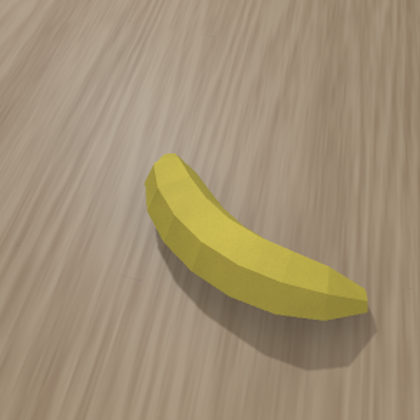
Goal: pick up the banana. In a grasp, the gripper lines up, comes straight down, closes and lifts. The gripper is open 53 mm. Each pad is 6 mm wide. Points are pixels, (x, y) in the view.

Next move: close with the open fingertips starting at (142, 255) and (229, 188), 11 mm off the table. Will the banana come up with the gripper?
Yes
